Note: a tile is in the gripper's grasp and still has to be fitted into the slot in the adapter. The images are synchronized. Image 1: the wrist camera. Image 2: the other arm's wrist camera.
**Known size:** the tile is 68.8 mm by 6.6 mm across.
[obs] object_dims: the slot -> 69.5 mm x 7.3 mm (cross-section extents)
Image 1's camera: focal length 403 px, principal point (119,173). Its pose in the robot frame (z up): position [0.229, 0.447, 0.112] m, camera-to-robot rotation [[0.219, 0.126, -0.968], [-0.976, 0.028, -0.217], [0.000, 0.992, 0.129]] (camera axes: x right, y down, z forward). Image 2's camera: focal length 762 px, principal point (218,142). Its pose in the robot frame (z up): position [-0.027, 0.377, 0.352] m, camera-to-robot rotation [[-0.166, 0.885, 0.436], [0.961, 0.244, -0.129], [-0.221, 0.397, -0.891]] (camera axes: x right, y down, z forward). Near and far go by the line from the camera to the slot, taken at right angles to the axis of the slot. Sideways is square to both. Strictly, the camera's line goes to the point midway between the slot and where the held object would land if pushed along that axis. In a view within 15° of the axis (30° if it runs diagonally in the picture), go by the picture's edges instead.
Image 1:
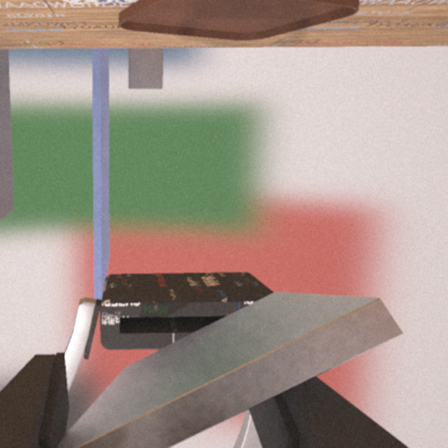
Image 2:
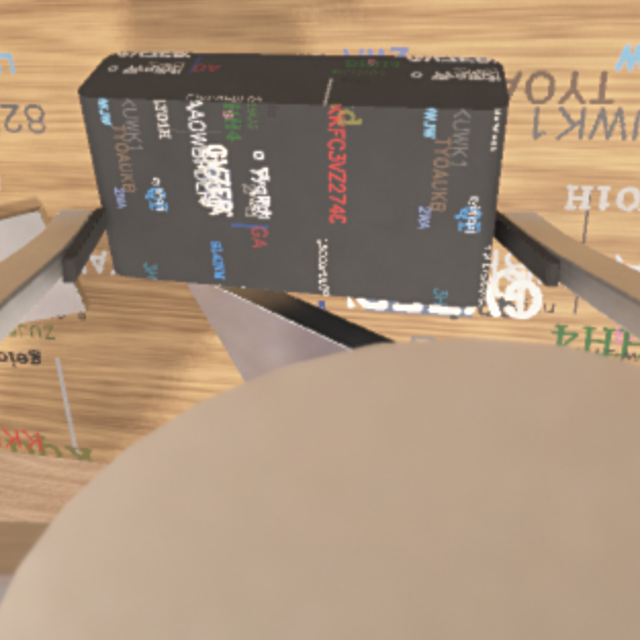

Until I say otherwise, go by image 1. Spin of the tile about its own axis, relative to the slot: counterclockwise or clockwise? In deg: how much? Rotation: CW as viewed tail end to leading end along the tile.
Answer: counterclockwise, 26°
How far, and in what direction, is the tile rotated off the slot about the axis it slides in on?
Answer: 26 degrees counterclockwise
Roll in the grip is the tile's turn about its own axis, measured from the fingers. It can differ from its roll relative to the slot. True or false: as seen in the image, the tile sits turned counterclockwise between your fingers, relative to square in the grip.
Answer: True
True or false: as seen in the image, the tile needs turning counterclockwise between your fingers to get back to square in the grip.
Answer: False
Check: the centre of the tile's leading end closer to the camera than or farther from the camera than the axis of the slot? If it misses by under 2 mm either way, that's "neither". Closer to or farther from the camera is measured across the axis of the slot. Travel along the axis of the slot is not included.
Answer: neither
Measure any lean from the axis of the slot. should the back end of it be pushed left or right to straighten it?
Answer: right
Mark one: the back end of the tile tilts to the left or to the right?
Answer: left
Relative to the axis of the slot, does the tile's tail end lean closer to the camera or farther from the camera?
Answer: closer
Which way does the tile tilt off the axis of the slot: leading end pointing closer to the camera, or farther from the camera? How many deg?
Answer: farther, 18°
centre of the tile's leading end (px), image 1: (203,337)
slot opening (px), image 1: (197,324)
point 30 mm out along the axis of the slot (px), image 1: (212,355)
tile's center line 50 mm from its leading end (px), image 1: (207,357)
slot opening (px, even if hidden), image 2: (287,262)
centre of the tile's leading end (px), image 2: (289,307)
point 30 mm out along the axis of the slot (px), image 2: (292,354)
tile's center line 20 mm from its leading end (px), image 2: (308,348)
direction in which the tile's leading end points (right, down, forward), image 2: [-0.30, -0.68, -0.66]
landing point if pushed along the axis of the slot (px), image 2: (287,261)
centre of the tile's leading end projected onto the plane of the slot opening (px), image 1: (197,324)
